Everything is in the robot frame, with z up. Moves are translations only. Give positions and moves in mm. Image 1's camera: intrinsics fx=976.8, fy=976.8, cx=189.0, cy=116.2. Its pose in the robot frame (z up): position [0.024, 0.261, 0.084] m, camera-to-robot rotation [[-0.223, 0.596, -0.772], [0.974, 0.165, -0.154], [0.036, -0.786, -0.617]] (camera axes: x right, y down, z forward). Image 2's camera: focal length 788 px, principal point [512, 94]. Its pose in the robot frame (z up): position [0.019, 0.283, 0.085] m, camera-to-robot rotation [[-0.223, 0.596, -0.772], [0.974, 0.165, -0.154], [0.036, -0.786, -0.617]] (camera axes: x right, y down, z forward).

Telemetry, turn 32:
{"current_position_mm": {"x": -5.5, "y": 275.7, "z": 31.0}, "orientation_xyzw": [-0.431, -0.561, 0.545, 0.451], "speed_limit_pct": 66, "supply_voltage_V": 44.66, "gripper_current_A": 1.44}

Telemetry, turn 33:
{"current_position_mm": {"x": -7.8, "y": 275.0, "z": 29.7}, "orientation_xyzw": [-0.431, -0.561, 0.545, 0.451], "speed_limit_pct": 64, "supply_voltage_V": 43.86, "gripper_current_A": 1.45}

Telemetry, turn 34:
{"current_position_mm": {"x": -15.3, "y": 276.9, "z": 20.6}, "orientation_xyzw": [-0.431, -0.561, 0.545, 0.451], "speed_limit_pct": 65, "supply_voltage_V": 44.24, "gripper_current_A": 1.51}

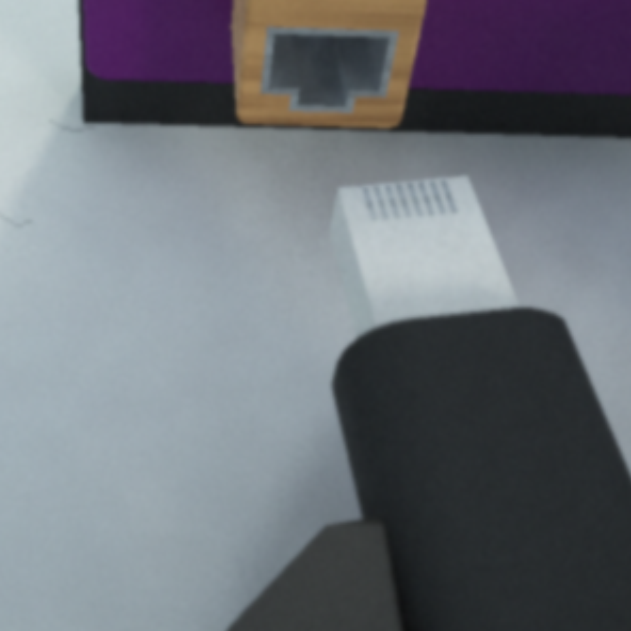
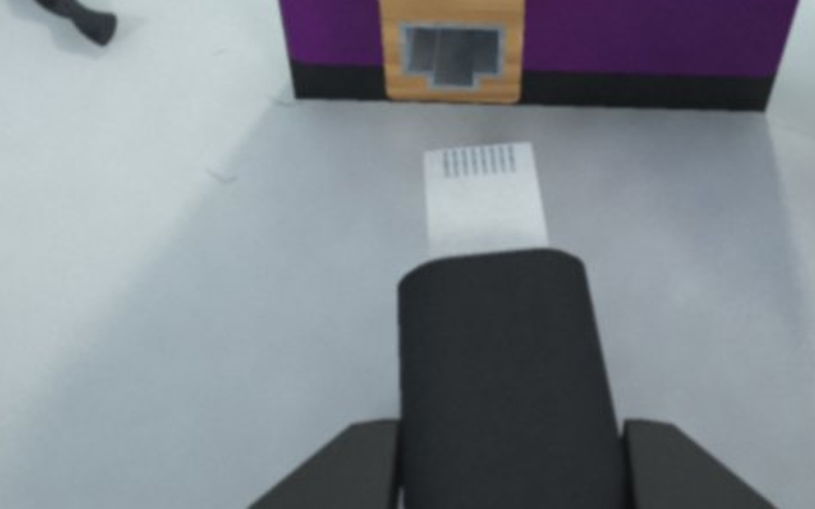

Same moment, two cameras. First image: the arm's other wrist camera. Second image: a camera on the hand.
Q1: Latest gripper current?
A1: 1.51 A
